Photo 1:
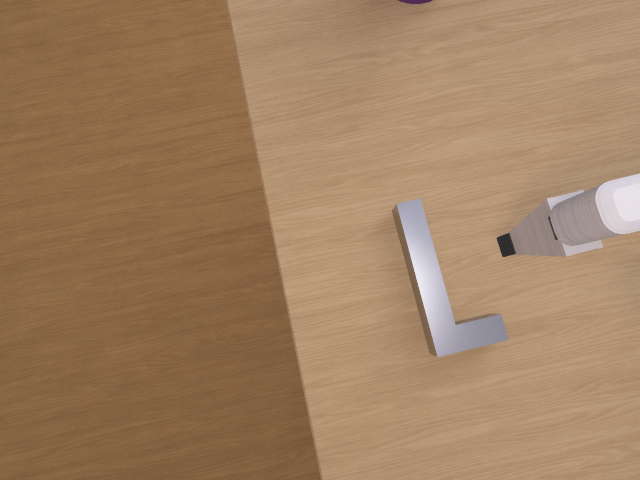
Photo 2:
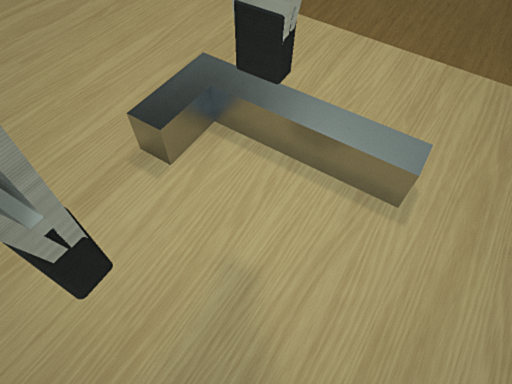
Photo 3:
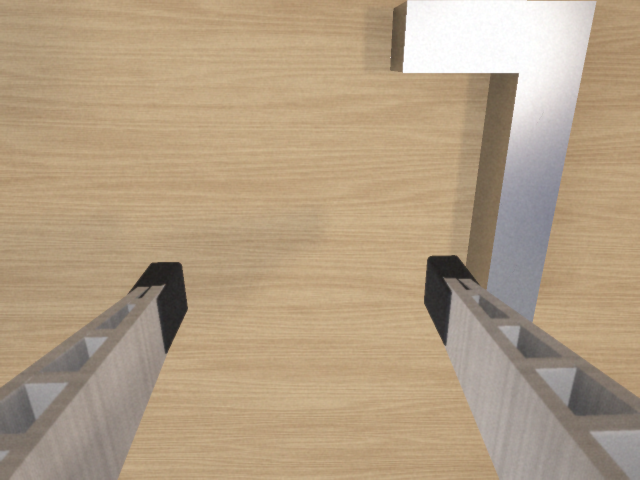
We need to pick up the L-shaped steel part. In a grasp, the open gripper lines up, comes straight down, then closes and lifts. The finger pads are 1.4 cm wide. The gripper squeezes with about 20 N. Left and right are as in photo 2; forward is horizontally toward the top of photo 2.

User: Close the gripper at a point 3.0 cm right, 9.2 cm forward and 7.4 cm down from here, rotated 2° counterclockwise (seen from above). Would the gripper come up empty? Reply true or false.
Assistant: false
